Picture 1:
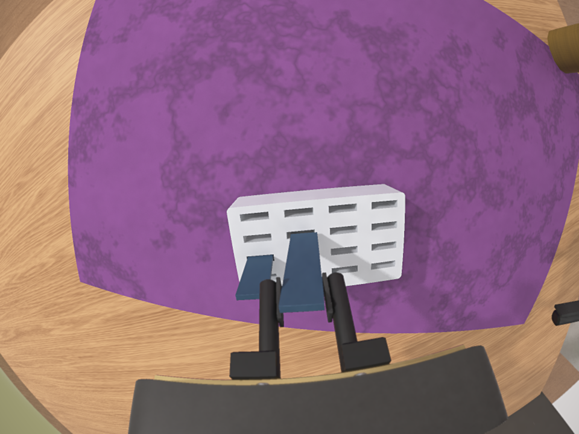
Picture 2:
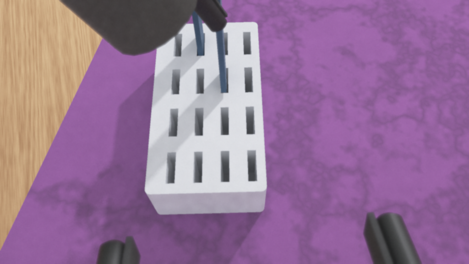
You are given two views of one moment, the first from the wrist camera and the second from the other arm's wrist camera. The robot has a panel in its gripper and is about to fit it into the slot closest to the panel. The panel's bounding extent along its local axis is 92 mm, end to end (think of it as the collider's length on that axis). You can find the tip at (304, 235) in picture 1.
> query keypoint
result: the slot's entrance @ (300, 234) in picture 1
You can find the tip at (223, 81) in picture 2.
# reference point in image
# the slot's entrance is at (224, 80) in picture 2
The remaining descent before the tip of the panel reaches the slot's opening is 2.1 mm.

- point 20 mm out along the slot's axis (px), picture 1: (302, 244)
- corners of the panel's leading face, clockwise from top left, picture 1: (290, 234), (317, 232), (317, 236), (291, 238)
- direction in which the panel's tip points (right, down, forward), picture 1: [0.05, -0.29, 0.96]
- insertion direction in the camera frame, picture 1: [-0.02, -0.28, 0.96]
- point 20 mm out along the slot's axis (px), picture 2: (222, 62)
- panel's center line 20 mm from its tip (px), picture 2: (222, 62)
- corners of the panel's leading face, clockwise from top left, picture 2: (220, 70), (226, 70), (226, 92), (221, 92)
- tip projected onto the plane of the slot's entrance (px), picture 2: (223, 83)
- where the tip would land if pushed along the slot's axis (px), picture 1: (304, 234)

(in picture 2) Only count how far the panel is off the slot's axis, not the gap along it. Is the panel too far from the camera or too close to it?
Too close to the camera, by 2.5 mm.

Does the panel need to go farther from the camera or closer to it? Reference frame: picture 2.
Farther from the camera, by 2.5 mm.

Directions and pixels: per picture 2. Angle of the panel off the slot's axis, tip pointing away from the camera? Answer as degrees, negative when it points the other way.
-3.9
